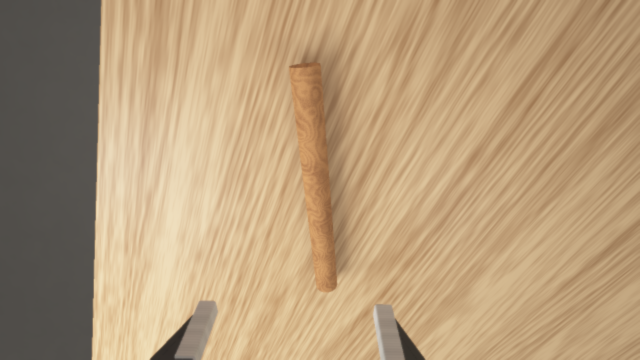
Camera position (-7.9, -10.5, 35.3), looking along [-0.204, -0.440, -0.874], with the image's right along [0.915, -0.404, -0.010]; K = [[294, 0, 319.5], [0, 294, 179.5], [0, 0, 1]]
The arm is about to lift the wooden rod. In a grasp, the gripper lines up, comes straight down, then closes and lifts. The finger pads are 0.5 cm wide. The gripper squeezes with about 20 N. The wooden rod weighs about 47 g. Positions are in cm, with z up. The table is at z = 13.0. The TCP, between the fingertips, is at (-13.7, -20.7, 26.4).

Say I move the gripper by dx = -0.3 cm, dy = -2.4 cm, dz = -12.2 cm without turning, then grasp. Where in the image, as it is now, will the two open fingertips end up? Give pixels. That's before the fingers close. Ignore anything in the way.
(274, 201) and (358, 203)

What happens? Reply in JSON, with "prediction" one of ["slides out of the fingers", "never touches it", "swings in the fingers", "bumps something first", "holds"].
{"prediction": "holds"}

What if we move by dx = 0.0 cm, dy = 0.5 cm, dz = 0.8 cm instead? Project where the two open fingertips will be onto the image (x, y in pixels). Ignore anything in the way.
(205, 316) and (373, 320)

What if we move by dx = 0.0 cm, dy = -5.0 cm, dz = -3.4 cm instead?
(278, 308) and (391, 310)

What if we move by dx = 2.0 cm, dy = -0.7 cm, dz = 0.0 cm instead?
(262, 304) and (419, 308)

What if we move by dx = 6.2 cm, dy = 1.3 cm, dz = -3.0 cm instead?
(330, 203) and (478, 207)

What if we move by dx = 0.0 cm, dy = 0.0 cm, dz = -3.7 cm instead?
(237, 250) and (364, 253)
